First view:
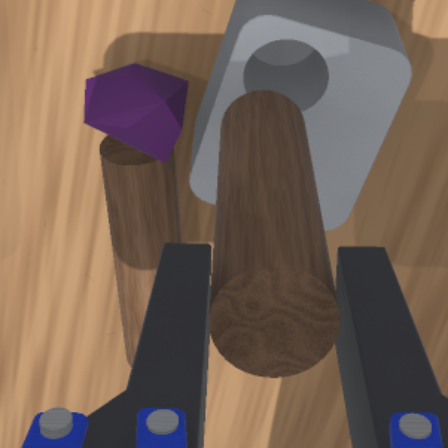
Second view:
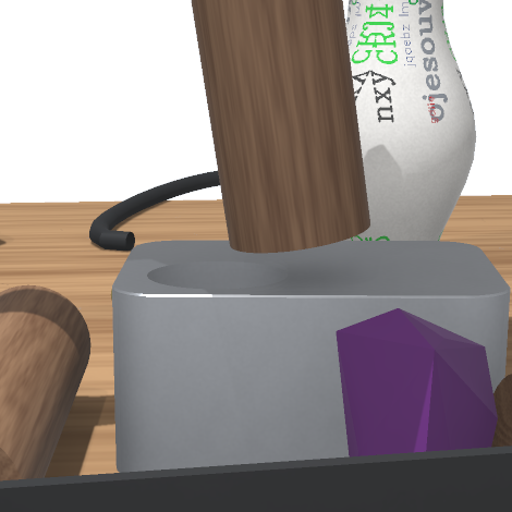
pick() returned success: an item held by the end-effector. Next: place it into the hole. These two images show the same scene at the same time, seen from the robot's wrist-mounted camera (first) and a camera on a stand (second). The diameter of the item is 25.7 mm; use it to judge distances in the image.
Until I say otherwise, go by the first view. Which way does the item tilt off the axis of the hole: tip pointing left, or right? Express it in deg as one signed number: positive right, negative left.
-0.8
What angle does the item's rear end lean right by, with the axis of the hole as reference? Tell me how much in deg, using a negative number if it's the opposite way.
0.8
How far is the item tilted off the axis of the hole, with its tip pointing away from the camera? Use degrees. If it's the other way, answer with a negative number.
9.1
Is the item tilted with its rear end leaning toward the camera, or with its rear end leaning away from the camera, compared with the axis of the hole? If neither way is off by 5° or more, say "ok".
toward
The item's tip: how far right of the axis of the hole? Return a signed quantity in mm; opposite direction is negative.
-8
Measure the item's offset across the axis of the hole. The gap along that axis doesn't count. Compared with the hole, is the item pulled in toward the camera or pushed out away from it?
Pushed out
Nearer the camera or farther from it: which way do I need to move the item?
Nearer the camera.
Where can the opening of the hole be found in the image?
[285, 77]
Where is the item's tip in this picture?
[262, 129]
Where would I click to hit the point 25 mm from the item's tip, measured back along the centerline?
[265, 165]
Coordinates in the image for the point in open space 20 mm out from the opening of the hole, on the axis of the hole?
[288, 111]
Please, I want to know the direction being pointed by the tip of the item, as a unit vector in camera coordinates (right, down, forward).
[0.00, -0.30, 0.96]
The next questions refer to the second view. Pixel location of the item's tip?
[299, 233]
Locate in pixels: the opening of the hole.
[217, 274]
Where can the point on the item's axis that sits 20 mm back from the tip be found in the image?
[284, 123]
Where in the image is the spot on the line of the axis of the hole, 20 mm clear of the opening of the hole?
[217, 166]
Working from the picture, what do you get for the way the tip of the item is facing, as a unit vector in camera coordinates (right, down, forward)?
[0.17, 0.93, 0.32]
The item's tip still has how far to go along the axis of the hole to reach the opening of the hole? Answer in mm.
8 mm
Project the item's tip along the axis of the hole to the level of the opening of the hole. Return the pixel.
[299, 277]
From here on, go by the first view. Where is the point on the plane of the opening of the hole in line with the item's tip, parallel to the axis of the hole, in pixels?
[262, 116]
